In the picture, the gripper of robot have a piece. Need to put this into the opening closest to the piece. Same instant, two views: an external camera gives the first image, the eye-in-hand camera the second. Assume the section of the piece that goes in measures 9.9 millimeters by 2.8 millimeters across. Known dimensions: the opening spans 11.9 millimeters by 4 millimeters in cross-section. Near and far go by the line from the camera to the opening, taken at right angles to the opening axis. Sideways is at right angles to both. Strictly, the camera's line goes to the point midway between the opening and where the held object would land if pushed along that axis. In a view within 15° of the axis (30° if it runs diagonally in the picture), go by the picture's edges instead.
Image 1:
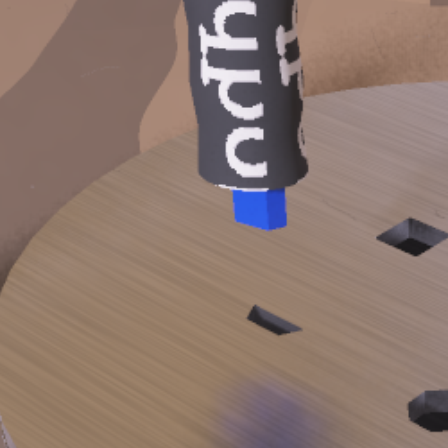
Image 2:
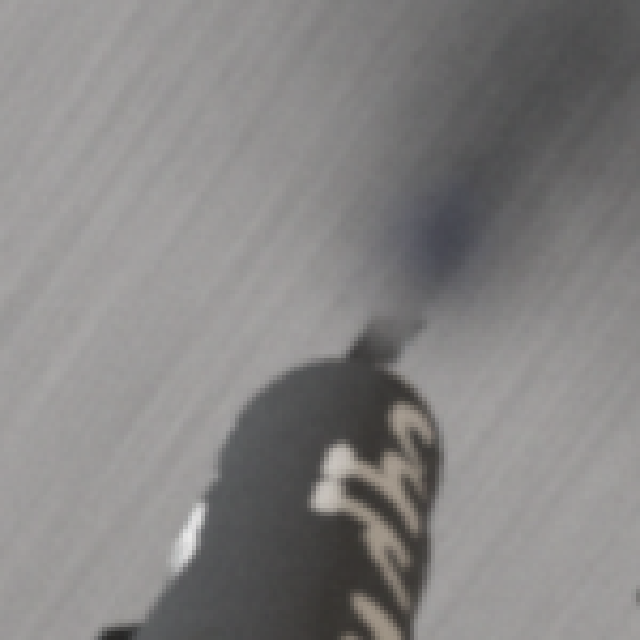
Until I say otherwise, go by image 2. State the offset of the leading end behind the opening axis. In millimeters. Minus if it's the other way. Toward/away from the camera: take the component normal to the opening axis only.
-2
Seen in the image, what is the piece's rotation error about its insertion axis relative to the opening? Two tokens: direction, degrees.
anticlockwise 7
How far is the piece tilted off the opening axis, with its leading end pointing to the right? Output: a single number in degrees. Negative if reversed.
-4
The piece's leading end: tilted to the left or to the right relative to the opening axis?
Left
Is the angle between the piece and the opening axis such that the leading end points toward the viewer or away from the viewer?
Away
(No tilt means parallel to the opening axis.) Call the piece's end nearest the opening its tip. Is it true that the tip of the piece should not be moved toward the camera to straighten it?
No
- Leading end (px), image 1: (257, 223)
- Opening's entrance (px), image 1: (270, 321)
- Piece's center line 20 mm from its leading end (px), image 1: (248, 104)
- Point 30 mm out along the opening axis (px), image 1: (258, 162)
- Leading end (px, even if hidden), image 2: (342, 428)
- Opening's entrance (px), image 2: (370, 359)
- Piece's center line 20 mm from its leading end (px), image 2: (310, 540)
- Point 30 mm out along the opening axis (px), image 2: (293, 509)
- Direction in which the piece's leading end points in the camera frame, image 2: [-0.11, -0.18, 0.98]
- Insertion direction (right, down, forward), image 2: [-0.02, -0.20, 0.98]
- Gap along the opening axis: 18 mm
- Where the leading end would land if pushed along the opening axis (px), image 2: (384, 346)
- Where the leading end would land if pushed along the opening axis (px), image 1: (264, 317)
